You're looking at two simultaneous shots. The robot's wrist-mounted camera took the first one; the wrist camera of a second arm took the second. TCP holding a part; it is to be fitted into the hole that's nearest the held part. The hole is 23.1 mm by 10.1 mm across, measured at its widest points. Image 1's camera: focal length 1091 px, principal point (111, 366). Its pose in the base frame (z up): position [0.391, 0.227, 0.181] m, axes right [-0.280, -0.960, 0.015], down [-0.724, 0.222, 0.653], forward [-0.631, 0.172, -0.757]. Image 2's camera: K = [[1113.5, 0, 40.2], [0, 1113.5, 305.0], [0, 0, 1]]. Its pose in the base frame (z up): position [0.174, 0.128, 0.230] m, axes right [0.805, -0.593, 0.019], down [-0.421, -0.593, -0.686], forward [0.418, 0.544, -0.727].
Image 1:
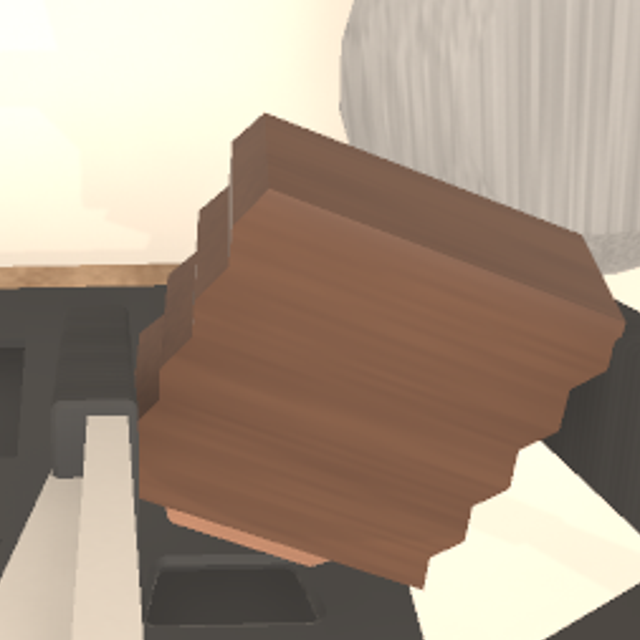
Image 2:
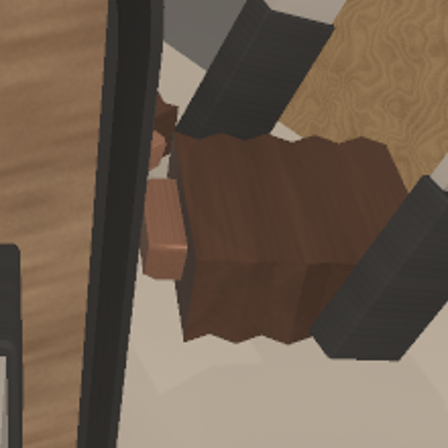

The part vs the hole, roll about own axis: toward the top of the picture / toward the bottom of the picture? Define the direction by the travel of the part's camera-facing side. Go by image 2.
up

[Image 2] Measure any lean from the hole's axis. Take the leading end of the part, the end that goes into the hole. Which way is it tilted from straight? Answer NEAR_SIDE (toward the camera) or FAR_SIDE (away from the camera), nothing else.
FAR_SIDE

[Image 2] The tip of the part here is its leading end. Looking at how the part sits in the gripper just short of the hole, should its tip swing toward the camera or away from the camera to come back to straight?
Its tip should swing 14° toward the camera.

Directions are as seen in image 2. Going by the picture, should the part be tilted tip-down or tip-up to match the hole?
tip-down
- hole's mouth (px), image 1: (229, 589)
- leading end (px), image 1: (241, 520)
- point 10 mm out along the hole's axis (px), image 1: (234, 541)
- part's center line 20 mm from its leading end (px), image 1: (311, 411)
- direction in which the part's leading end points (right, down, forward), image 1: [-0.34, 0.73, 0.60]
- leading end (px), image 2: (142, 230)
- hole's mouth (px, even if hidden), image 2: (76, 239)
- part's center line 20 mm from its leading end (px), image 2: (248, 233)
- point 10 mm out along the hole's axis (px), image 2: (126, 227)
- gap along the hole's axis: 1.3 cm
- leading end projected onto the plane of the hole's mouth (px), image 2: (78, 246)
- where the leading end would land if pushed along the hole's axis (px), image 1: (235, 582)
